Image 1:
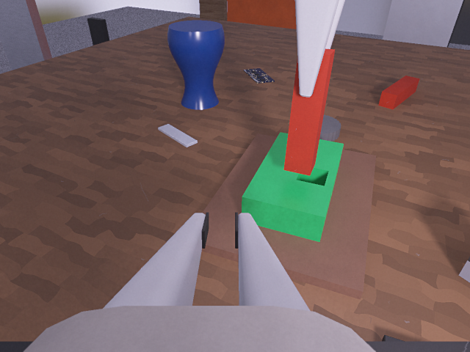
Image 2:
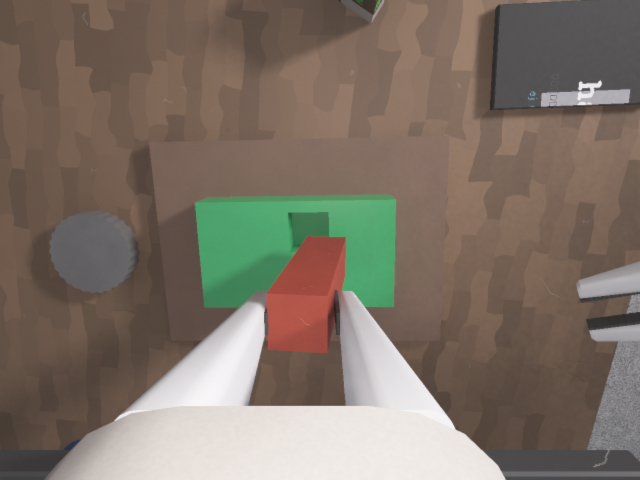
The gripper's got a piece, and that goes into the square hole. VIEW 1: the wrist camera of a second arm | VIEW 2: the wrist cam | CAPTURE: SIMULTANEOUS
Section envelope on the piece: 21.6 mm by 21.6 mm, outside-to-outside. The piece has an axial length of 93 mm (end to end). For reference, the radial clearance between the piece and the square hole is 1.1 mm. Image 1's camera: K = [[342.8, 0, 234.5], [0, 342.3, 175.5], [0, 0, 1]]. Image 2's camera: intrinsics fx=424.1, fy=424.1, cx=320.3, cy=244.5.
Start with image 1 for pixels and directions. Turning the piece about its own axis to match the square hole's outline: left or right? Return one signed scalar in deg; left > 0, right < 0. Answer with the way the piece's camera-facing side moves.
-1

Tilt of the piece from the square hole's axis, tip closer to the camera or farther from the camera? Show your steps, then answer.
Tip at (299, 167)
50 mm back along its center line: (308, 109)
If it were straight, that would be at (307, 111)
The difference has a component of 2.3 px farther from the camera
At about 0.55 px/mm, that's 2.3 / 0.55 = 4.2 mm
Its tail end leans asin(4.2 / 50) = 5° that way, so its tip points closer to the camera
Answer: closer

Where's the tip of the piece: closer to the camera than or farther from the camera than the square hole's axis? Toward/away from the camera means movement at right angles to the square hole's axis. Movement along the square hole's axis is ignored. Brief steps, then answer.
Image 1: tip at (299, 167), square hole at (312, 175)
Image 2: tip at (326, 255), square hole at (308, 232)
Let g be the gap along the axis, d the offset away from image 1's camera, and s the offset to the right in image 1
s ≈ -11.8 mm
In image 1 it looks 5.1 mm out along the axis: 0.83 g + 0.56 d + 0.01 s = 5.1
In image 2 it looks 13.8 mm across the axis (right is positive): -0.89 d - 0.46 s = 13.8
Solving: g = 12.6 mm, d = -9.4 mm
Answer: closer

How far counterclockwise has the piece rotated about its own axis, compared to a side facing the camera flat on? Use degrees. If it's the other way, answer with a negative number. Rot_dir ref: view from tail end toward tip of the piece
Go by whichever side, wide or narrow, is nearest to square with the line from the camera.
-9
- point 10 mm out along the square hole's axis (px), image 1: (314, 165)
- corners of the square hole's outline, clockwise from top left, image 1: (302, 165), (328, 170), (324, 186), (296, 179)
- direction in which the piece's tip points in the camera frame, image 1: [-0.03, 0.86, 0.51]
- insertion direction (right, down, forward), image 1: [-0.01, 0.82, 0.58]
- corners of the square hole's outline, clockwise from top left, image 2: (287, 212), (328, 212), (329, 251), (289, 252)
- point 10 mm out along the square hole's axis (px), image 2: (307, 236)
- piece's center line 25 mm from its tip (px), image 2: (321, 268)
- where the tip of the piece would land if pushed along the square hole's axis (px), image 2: (327, 249)
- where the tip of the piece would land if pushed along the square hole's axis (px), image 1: (298, 179)
